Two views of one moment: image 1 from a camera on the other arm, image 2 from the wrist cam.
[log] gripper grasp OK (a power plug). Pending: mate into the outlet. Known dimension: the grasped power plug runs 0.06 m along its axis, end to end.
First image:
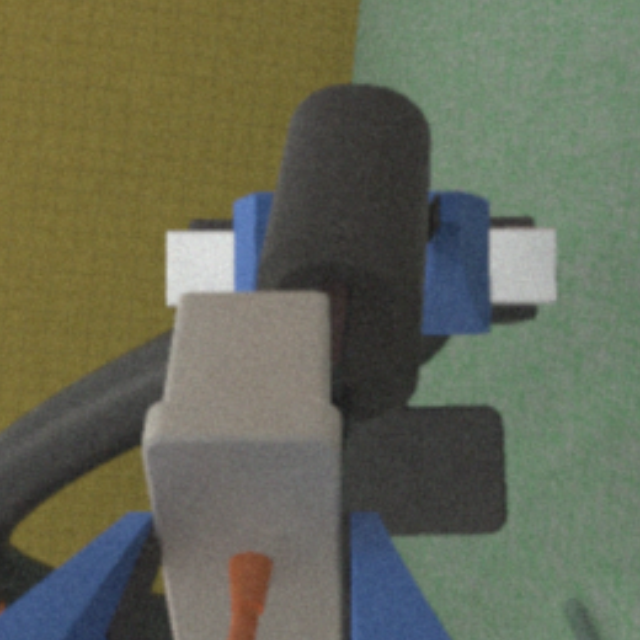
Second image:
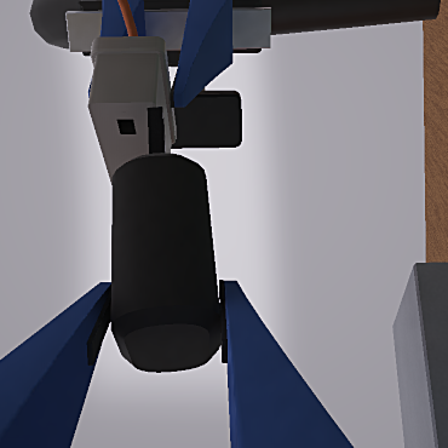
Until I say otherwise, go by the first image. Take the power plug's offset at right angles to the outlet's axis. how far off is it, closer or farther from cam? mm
farther, 5 mm
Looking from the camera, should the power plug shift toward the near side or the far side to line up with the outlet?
Near side
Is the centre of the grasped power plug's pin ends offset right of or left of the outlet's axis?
Right
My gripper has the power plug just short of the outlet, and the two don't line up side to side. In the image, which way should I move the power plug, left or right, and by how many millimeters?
Left, 9 mm
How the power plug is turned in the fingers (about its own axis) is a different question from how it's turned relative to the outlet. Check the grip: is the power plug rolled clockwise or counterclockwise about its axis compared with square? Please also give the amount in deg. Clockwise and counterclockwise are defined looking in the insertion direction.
0°
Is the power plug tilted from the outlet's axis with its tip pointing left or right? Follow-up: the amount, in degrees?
Left, 5°
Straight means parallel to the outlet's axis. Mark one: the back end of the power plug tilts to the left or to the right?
right
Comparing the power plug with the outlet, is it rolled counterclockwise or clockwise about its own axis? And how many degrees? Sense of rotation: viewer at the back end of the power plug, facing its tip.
Clockwise, 1°
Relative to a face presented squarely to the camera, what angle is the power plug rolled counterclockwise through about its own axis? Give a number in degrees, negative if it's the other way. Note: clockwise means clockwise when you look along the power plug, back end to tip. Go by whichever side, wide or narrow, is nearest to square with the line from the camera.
-7
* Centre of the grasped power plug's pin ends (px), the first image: [326, 438]
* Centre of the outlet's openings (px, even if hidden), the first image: [261, 410]
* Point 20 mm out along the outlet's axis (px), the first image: [268, 305]
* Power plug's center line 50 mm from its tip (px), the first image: [356, 206]
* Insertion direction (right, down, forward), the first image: [0.00, 0.67, -0.75]
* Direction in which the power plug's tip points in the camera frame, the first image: [-0.09, 0.66, -0.74]
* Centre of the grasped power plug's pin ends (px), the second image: [159, 138]
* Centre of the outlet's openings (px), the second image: [132, 150]
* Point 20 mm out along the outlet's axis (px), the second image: [126, 209]
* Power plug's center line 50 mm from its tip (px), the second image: [167, 306]
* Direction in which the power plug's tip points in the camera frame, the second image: [-0.10, -0.81, 0.58]
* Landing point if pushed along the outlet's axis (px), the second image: [159, 137]
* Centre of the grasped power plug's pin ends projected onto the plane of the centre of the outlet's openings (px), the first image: [326, 439]
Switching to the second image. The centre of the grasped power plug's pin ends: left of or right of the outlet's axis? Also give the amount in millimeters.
Right, 7 mm
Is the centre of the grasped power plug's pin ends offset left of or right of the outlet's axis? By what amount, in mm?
Right, 7 mm
